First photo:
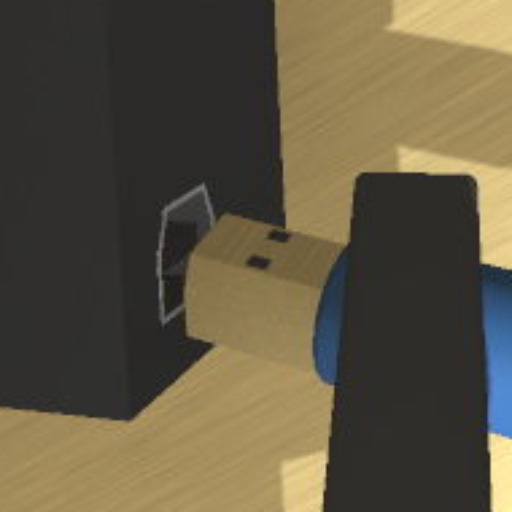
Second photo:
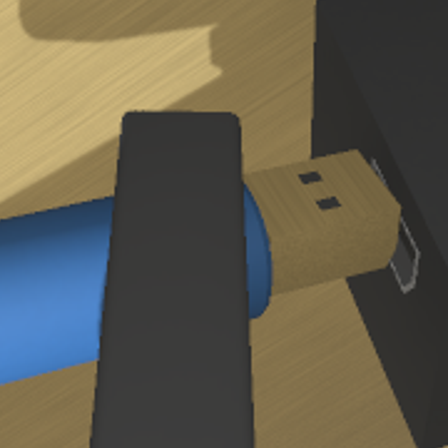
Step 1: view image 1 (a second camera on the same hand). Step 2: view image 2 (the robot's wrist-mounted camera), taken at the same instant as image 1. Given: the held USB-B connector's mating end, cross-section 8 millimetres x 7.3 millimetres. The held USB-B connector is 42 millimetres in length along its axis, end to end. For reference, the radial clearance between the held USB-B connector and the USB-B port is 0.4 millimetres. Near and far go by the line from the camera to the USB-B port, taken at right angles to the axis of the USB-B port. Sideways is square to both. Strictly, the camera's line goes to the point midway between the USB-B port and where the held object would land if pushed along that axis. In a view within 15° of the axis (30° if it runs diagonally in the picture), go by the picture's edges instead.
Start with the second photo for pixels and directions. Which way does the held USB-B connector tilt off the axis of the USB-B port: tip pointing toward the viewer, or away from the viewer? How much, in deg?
away, 10°
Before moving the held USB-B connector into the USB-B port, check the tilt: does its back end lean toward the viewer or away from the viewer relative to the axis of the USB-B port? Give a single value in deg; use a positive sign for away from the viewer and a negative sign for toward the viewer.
-10
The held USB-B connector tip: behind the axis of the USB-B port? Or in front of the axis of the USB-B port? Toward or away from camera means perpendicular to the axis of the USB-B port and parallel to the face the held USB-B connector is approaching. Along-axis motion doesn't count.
in front
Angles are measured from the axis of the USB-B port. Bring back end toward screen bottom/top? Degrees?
Toward screen bottom, 3°
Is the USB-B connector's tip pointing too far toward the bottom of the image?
Yes
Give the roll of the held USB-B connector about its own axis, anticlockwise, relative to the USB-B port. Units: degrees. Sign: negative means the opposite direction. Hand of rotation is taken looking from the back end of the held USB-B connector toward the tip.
+17
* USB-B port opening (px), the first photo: [187, 249]
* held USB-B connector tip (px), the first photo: [207, 268]
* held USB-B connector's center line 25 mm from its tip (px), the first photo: [497, 349]
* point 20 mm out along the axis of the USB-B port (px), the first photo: [422, 264]
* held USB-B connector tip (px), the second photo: [376, 211]
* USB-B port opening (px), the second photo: [392, 232]
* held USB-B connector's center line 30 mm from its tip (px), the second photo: [31, 293]
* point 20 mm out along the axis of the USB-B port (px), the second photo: [168, 302]
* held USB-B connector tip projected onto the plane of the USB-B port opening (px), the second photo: [387, 207]
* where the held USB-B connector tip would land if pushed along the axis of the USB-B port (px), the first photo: [196, 267]
